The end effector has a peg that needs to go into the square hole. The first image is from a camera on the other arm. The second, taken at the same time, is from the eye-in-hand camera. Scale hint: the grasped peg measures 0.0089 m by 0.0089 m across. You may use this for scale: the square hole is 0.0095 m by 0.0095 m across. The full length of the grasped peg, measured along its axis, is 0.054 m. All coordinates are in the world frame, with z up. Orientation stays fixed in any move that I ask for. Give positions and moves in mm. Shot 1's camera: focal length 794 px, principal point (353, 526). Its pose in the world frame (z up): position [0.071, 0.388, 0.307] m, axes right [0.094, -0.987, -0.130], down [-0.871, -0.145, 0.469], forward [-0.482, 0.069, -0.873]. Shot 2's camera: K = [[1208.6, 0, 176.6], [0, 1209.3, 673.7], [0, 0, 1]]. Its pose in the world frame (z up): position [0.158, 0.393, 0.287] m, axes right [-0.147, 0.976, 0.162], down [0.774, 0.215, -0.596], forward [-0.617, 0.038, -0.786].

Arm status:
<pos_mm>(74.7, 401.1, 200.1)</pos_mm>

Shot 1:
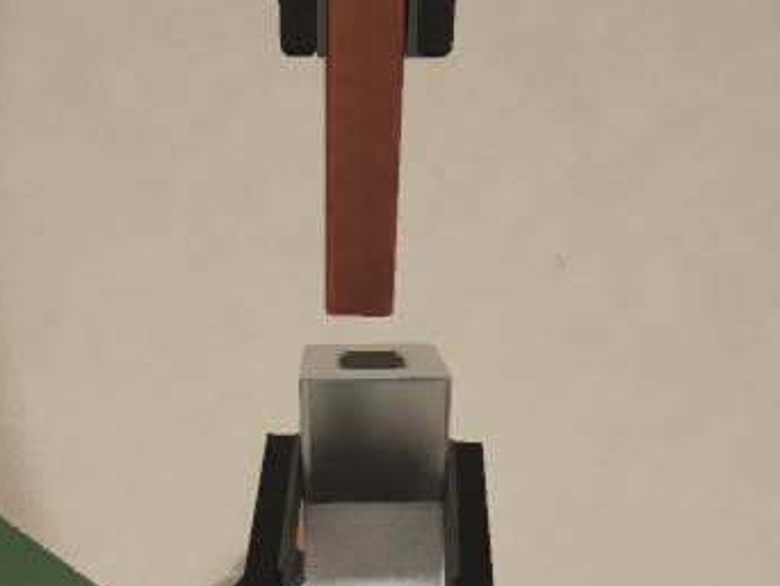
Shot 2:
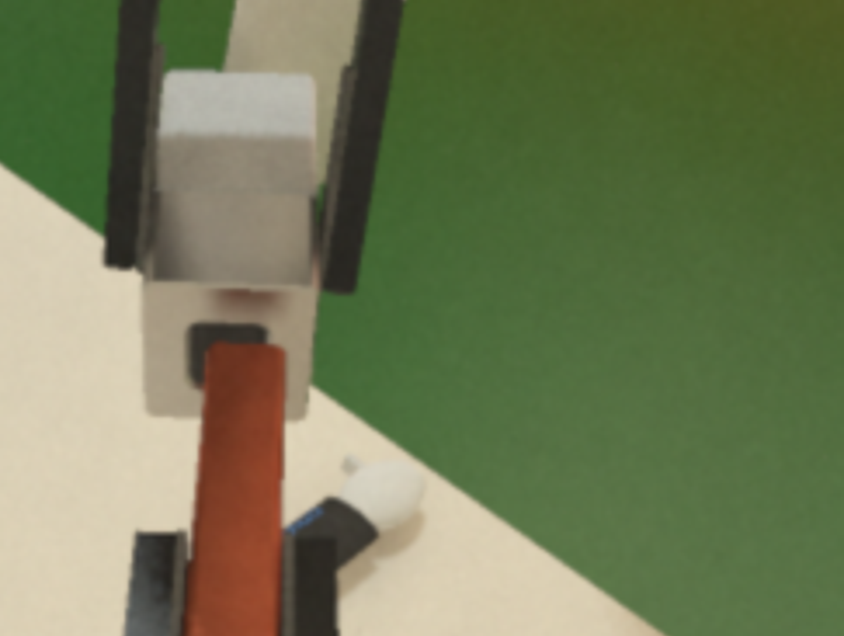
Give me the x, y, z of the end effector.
(74.7, 401.1, 200.1)
